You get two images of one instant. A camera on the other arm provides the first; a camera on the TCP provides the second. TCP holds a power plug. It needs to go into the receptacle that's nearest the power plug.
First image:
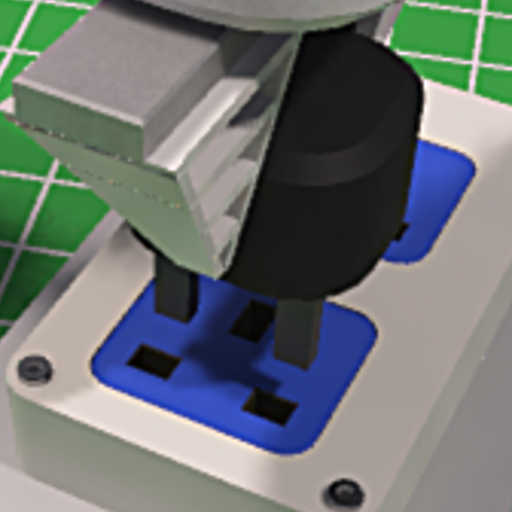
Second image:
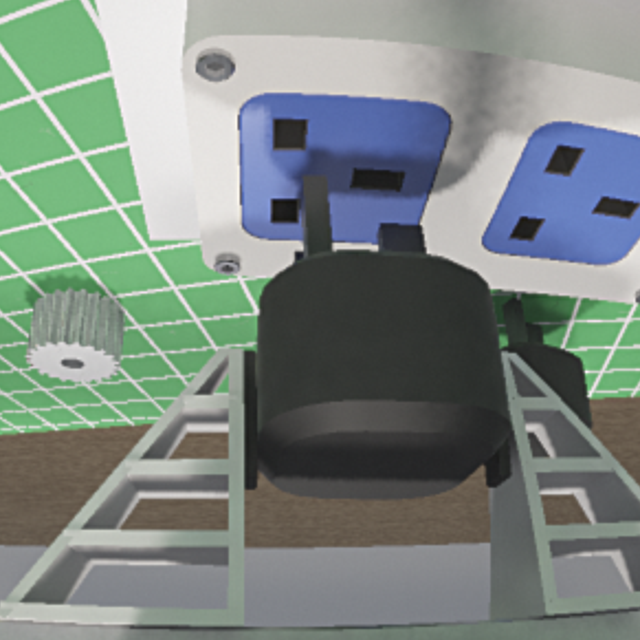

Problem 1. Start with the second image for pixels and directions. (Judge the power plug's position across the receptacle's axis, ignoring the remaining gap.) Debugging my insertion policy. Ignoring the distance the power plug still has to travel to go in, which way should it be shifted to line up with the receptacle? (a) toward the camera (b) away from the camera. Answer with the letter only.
a

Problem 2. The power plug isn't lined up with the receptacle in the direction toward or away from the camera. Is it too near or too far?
Too far

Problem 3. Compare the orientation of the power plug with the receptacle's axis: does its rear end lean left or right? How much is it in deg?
Right, 1°
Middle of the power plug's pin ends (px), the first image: (259, 301)
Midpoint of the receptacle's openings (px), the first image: (235, 347)
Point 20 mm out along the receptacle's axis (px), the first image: (240, 264)
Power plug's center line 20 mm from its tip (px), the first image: (266, 211)
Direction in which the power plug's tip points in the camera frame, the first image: [-0.04, 0.67, 0.74]
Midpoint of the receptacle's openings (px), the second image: (338, 177)
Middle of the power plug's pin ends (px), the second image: (359, 226)
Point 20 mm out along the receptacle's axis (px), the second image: (345, 265)
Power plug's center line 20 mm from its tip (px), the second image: (368, 321)
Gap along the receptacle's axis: 9.5 mm
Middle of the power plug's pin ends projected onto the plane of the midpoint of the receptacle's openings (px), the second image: (355, 186)
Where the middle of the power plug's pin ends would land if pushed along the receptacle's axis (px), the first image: (257, 339)
